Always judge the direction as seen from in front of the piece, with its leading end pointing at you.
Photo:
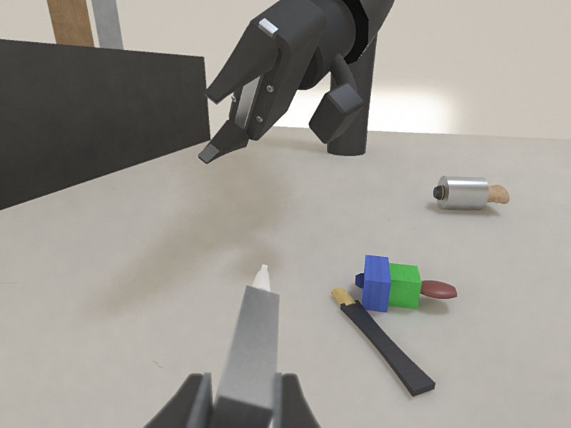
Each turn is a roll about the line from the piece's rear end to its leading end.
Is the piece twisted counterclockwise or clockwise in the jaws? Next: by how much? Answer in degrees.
counterclockwise, 18°
